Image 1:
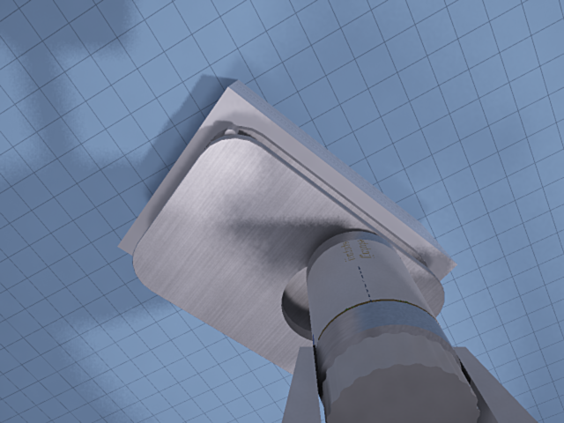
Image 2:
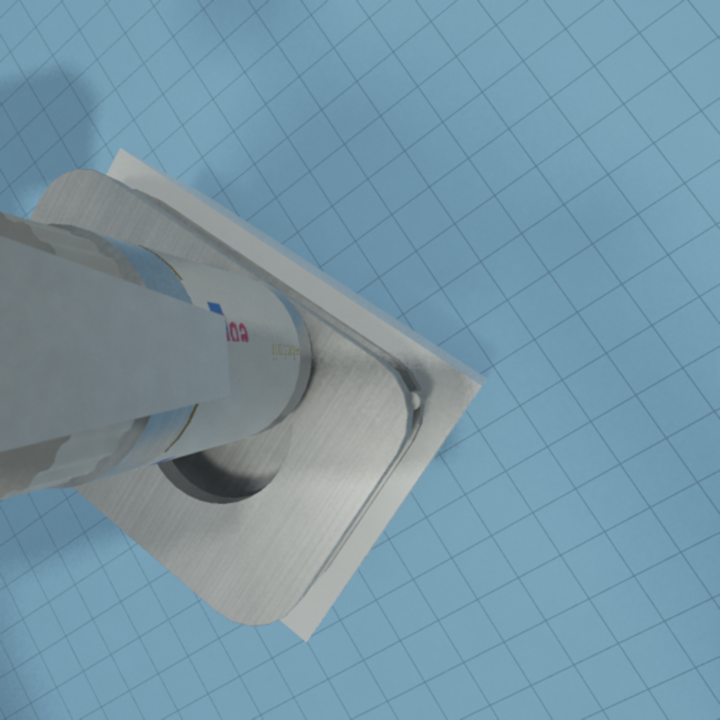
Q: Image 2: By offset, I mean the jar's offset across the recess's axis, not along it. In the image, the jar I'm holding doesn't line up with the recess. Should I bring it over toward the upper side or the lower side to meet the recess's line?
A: lower
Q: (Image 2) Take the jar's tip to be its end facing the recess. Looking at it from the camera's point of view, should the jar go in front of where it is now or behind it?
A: behind
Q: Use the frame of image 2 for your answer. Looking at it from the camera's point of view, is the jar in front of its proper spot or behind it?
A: front
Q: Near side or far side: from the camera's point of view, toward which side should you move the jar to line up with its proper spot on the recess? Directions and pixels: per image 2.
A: Far side
